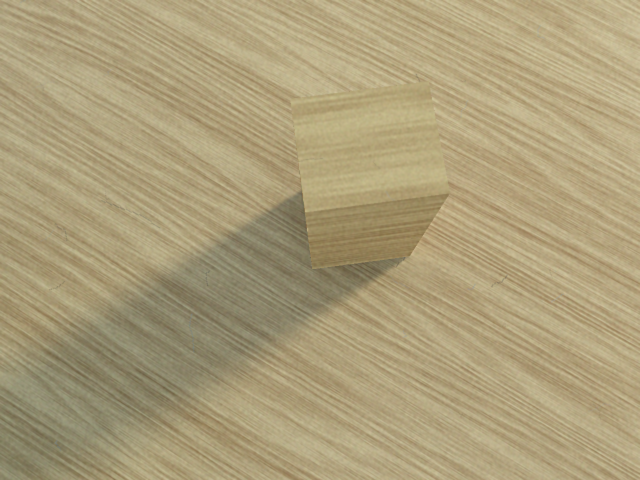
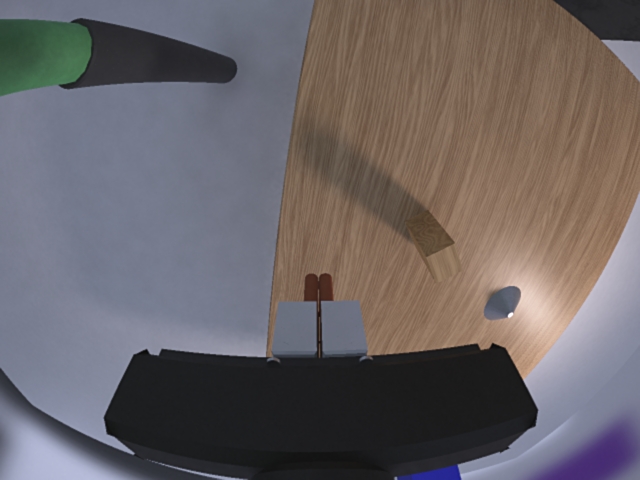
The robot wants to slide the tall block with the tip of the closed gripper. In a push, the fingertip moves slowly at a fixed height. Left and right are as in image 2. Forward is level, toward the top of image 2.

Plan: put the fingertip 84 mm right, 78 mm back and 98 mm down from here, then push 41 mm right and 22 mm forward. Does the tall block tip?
Yes
